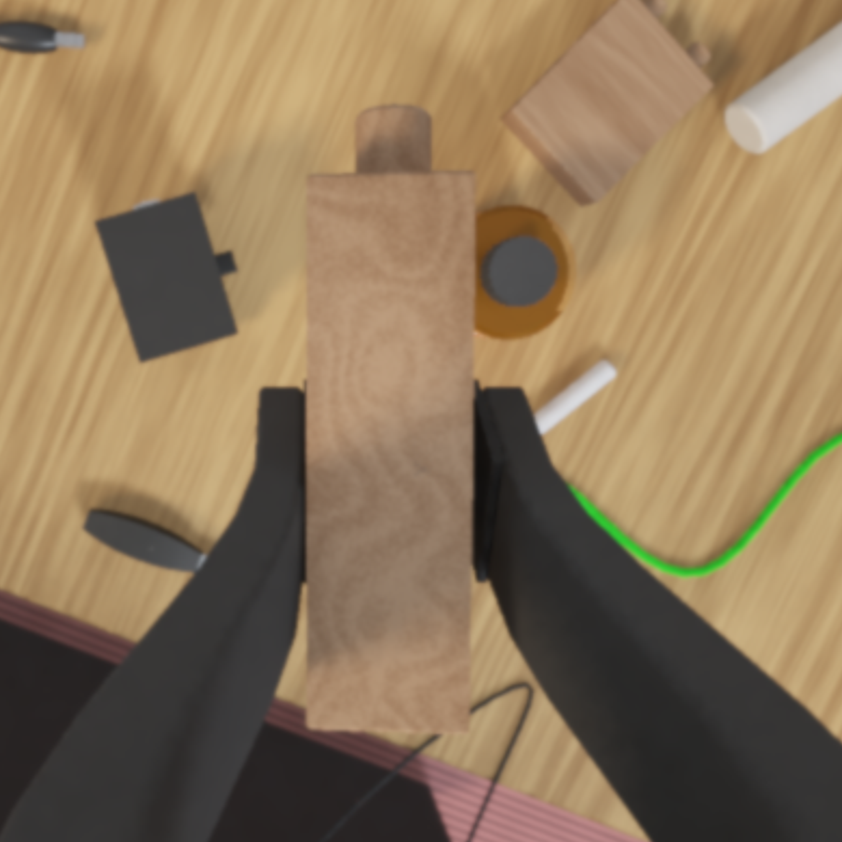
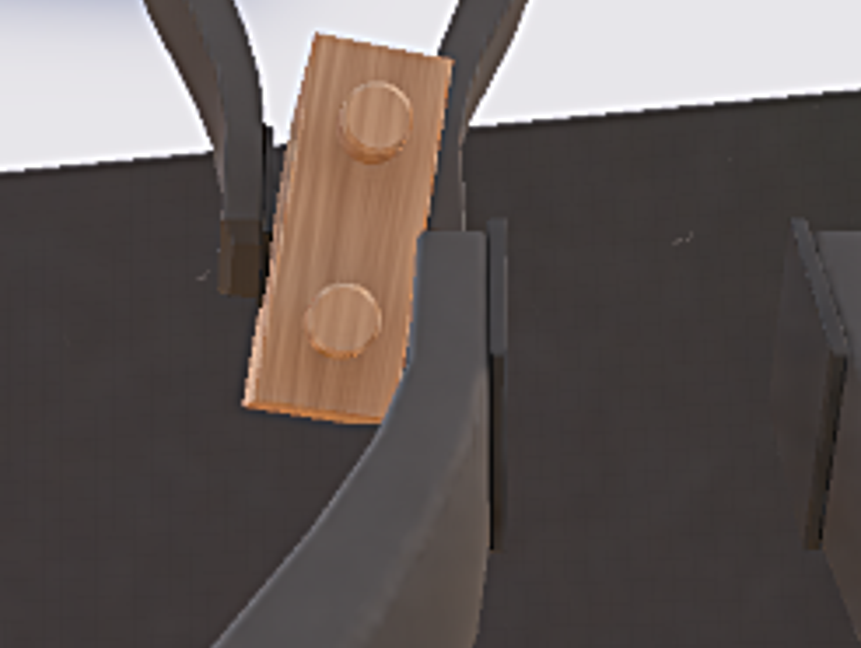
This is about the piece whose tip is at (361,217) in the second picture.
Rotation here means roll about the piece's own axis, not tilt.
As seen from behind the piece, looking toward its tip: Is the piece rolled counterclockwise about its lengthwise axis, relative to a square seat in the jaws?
yes
